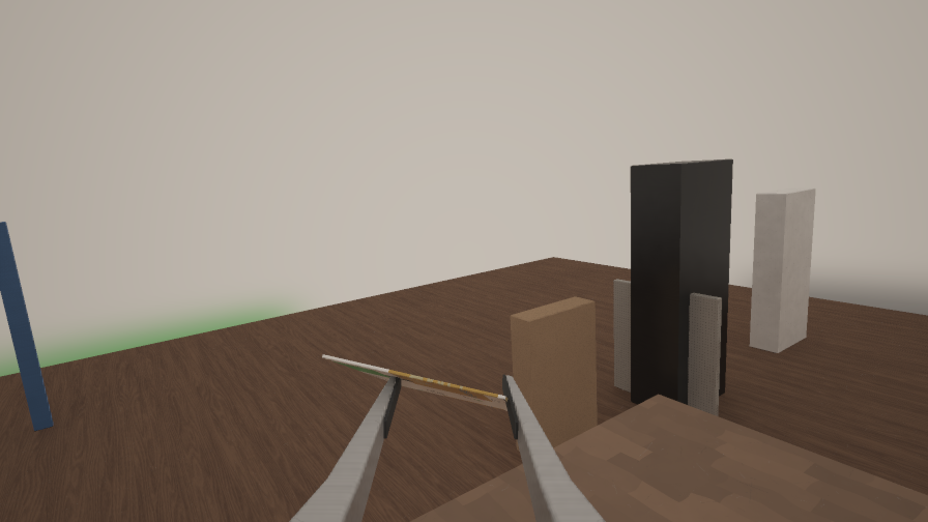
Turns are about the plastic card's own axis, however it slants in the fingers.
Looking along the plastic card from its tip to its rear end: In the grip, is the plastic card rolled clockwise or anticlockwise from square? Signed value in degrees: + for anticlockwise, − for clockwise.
+13

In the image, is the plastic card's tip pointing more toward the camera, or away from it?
away

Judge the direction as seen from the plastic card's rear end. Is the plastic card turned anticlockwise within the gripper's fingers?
no

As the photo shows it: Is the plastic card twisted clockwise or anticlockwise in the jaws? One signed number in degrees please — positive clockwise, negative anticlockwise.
+13

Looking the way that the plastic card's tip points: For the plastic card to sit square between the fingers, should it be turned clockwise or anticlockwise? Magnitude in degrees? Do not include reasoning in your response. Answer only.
anticlockwise, 13 degrees
